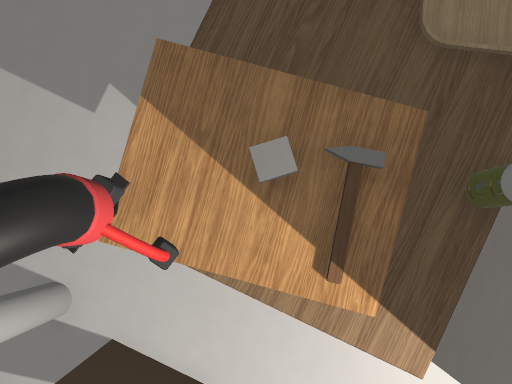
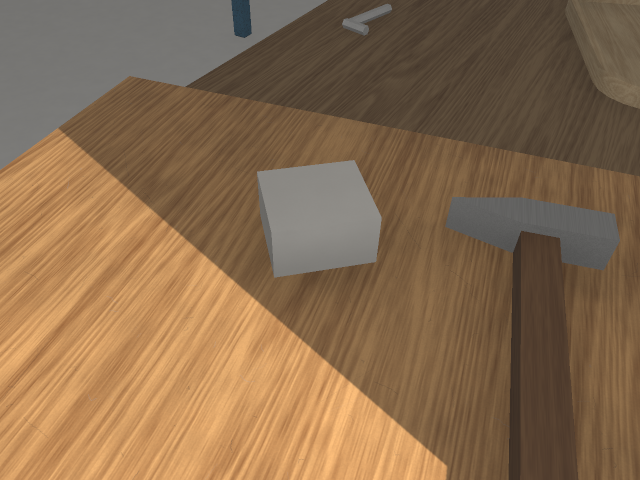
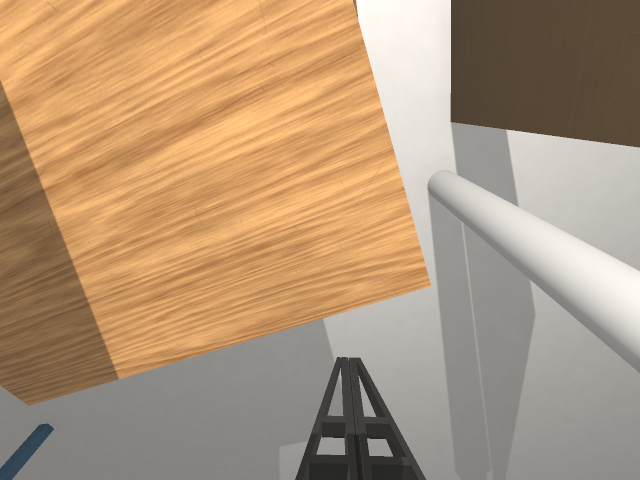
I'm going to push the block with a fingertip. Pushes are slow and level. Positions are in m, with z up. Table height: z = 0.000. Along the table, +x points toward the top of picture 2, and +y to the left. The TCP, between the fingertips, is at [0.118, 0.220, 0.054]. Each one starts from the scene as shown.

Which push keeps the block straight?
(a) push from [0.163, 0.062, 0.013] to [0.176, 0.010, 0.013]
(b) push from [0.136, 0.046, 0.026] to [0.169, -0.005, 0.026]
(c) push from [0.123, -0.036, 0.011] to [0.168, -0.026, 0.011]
(a)

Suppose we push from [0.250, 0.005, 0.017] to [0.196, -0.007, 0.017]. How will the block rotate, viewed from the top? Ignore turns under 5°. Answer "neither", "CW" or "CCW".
CW

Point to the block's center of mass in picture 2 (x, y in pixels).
[315, 216]

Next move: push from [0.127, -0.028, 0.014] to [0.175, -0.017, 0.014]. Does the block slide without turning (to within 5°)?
No.

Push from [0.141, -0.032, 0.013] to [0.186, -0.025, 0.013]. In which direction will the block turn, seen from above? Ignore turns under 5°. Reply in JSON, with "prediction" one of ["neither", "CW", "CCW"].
{"prediction": "CCW"}

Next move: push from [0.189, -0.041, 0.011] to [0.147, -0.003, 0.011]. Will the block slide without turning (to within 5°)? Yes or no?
No

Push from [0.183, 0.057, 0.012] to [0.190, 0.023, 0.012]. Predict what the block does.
It slides, and turns clockwise by about 20° (seen from above).

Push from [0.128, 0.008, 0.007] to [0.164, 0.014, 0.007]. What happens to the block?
It slides, and turns clockwise by about 15° (seen from above).

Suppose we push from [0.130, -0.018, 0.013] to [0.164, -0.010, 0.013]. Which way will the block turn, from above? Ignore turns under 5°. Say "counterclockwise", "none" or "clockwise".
counterclockwise

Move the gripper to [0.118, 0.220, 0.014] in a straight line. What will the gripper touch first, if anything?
Nothing

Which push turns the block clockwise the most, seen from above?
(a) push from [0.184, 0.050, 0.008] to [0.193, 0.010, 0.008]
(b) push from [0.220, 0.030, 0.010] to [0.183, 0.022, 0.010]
(a)

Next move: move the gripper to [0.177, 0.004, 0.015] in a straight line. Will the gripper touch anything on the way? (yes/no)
yes
